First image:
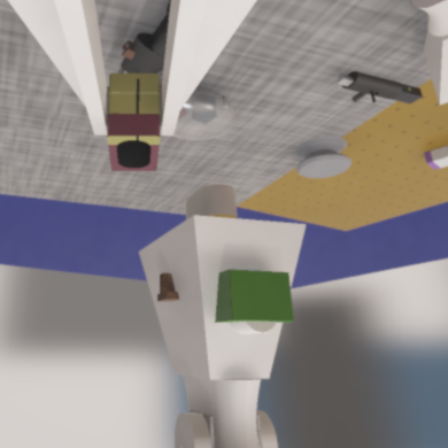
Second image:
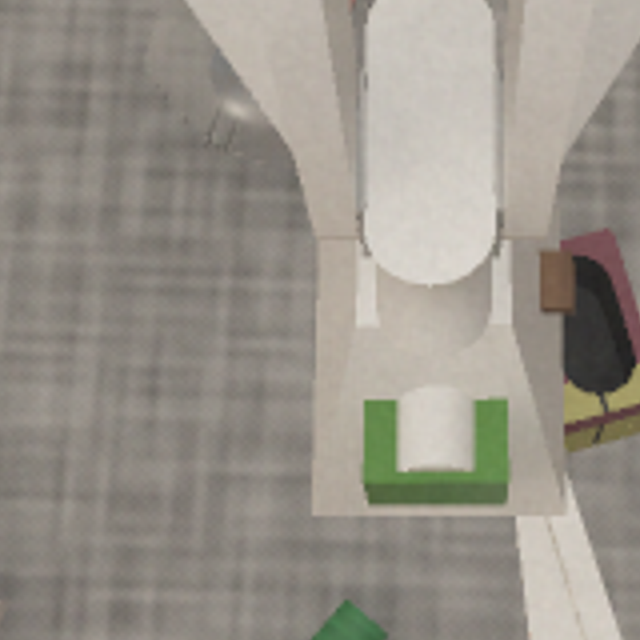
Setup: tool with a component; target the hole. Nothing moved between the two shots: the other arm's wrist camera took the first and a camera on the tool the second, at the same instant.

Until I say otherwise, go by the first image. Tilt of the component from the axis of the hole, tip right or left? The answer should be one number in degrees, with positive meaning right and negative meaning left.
0
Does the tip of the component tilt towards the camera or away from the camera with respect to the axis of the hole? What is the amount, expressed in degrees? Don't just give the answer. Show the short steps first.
If it were straight, the component would be seen about 70° from end-on
It's seen about 72° from end-on
Its back end leans 72 - 70 = 2° away from the camera, so its tip points towards the camera
=> 2° towards
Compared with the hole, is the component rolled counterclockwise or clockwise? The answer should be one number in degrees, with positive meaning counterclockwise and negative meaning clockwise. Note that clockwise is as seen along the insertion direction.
-16
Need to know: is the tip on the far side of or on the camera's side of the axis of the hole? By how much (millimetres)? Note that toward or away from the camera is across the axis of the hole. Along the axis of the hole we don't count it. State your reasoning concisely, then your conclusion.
The first image: tip at (209, 194), hole at (133, 155)
The second image: tip at (440, 363), hole at (587, 324)
Let g be the gap along the axis, d the offset away from the first image's camera, and s the offset to the right in the first image
s ≈ 24.8 mm
In the first image it looks 12.6 mm out along the axis: 0.91 g + 0.42 d - 0.04 s = 12.6
In the second image it looks -11.0 mm out along the axis: 0.31 g + 0.76 d - 0.57 s = -11.0
Solving: g = 16.1 mm, d = -2.4 mm
=> 2.4 mm to the camera's side
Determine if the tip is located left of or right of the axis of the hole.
right
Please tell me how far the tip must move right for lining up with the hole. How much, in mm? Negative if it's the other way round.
-24.8
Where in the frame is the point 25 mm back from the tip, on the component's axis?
(213, 273)
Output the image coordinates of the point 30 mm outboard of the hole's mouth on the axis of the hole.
(133, 240)
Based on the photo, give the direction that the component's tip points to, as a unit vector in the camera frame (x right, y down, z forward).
[0.00, -0.94, 0.35]
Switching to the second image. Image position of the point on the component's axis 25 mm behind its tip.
(438, 302)
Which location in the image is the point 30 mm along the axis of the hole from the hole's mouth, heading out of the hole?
(605, 259)
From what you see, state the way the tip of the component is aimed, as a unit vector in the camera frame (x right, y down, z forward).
[-0.01, 0.31, 0.95]
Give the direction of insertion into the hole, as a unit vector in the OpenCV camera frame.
[-0.02, 0.27, 0.96]
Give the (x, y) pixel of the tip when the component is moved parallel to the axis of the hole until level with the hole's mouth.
(441, 391)
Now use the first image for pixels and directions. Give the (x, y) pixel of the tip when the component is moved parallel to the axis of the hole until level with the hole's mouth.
(206, 150)
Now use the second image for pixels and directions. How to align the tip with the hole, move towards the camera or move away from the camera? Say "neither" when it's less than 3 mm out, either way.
away
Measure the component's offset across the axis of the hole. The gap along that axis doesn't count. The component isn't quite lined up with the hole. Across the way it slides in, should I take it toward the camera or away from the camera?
away
